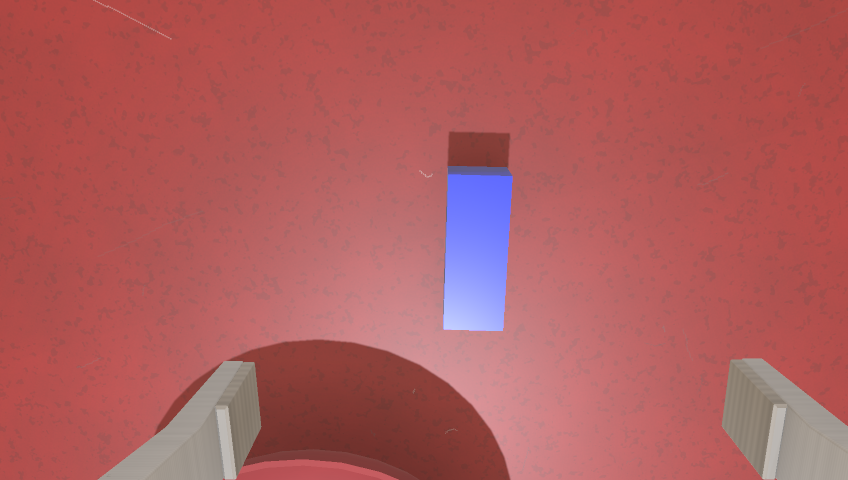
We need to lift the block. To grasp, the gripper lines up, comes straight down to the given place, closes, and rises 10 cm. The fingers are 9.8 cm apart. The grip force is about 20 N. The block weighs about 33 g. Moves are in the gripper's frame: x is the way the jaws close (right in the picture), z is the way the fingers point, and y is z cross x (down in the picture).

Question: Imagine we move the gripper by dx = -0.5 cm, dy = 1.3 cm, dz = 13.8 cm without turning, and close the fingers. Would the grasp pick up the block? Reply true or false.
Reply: true

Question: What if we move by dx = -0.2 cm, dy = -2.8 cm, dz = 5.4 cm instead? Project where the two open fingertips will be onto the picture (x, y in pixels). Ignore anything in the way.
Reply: [294, 209] and [642, 205]

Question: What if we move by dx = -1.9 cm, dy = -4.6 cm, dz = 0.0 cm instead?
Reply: [137, 183] and [649, 176]
